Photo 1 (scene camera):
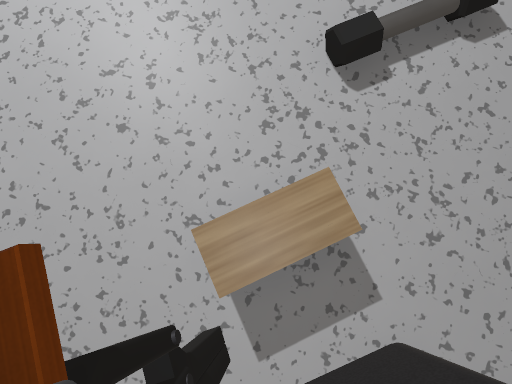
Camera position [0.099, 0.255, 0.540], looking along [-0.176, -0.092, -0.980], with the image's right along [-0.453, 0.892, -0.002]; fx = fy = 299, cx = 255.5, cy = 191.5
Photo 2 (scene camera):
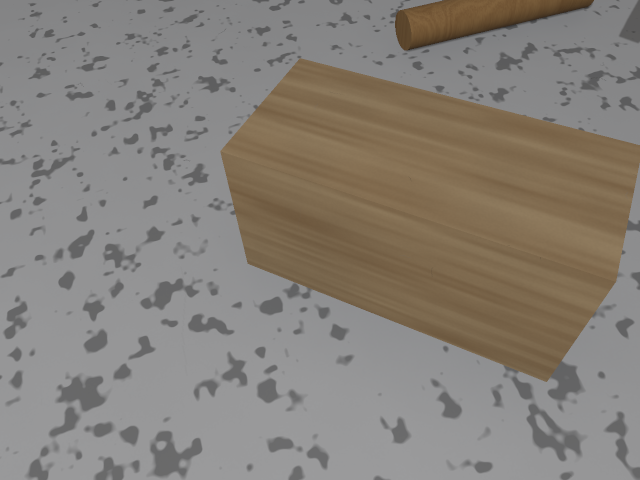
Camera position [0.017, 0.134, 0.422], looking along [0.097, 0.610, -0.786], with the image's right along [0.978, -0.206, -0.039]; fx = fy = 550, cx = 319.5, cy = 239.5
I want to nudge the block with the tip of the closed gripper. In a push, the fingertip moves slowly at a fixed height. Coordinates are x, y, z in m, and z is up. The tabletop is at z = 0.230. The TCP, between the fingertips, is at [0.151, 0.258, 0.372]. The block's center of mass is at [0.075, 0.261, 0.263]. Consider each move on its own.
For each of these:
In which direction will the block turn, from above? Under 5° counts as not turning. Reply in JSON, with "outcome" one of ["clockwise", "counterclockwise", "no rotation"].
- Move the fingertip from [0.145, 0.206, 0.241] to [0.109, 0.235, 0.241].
{"outcome": "no rotation"}
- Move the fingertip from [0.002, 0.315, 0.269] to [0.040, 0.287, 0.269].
{"outcome": "no rotation"}
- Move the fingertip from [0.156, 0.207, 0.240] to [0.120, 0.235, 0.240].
{"outcome": "no rotation"}
